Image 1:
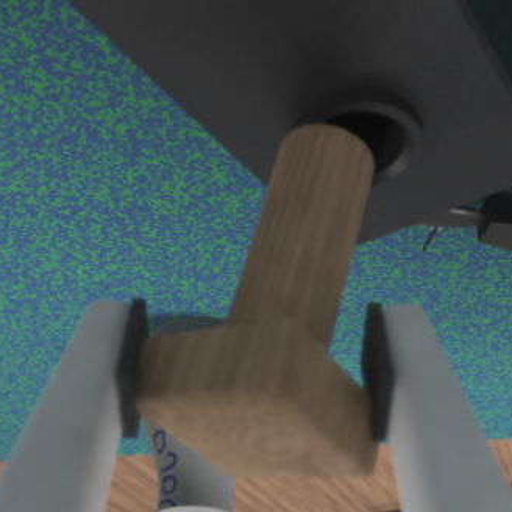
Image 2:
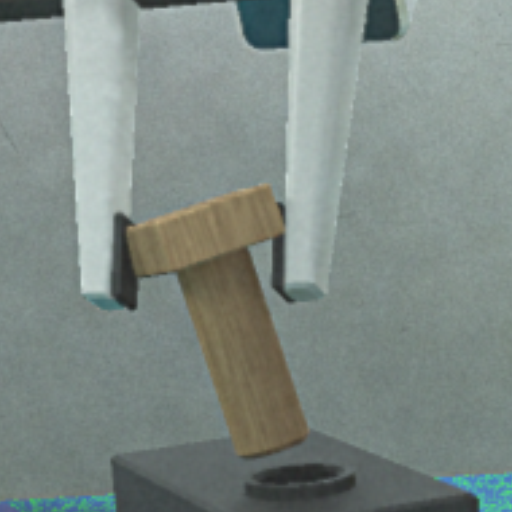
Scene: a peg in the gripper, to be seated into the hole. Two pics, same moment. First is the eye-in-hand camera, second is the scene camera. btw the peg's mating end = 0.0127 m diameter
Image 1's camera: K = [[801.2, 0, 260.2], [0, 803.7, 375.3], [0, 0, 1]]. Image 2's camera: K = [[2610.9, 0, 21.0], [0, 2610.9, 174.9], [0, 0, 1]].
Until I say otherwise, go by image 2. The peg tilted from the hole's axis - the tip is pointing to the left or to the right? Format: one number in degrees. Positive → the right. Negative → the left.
13
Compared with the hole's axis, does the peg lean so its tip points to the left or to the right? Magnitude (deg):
13 deg right
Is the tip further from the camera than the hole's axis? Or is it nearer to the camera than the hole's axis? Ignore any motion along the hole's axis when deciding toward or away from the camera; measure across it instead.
further
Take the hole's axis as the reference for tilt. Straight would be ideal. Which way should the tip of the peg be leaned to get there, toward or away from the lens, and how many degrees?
Away from the lens, 4°
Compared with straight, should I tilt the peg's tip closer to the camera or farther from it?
Farther from the camera.
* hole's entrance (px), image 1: [357, 151]
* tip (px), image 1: [328, 154]
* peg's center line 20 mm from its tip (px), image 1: [294, 275]
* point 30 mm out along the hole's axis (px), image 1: [367, 340]
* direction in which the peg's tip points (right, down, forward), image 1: [0.25, -0.87, 0.44]
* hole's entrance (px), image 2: [297, 474]
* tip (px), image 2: [275, 449]
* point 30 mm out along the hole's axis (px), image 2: [281, 293]
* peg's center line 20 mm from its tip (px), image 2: [237, 335]
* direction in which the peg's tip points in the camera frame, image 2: [0.32, 0.95, -0.01]
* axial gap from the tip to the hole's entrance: 0.0035 m
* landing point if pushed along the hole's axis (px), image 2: [277, 470]
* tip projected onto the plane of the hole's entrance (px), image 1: [327, 134]
